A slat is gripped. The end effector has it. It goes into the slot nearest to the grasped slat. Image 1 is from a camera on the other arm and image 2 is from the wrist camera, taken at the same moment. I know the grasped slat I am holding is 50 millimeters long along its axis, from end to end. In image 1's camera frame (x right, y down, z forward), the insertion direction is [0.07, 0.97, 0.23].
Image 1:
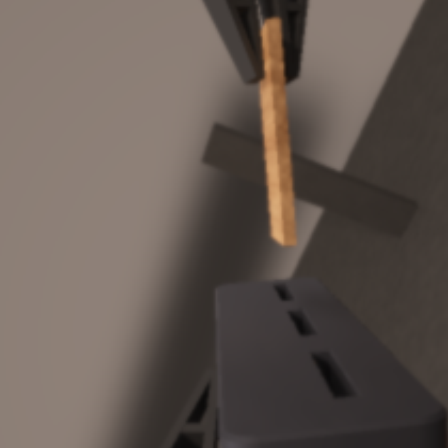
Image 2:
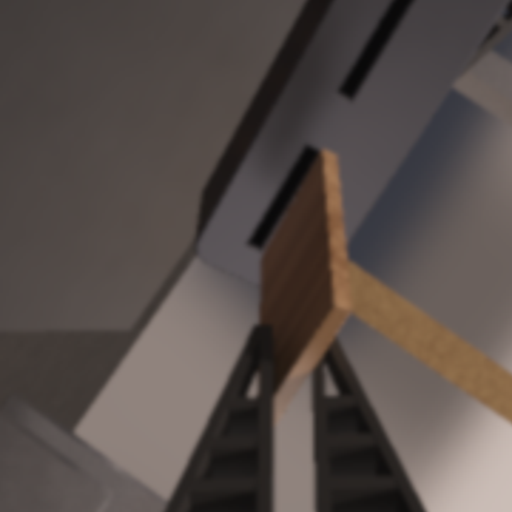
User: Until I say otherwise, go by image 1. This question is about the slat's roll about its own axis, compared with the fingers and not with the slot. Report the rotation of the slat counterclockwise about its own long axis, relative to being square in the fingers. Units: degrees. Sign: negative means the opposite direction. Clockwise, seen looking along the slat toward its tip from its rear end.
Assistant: -27.2
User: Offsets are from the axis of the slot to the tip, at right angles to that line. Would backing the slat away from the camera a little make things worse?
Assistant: No
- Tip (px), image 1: (283, 241)
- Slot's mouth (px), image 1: (284, 291)
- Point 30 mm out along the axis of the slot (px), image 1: (274, 175)
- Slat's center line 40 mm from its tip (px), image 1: (270, 73)
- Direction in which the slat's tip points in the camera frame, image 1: [0.07, 0.97, 0.23]
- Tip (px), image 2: (297, 207)
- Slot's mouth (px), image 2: (282, 200)
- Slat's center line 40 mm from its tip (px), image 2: (300, 332)
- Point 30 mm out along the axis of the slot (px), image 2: (282, 280)
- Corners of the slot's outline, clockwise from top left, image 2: (306, 145), (320, 151), (259, 251), (246, 245)
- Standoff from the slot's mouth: 14 mm
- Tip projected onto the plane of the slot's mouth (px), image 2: (296, 172)
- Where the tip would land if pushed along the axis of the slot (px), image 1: (288, 295)
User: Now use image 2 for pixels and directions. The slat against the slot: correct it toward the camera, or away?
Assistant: away
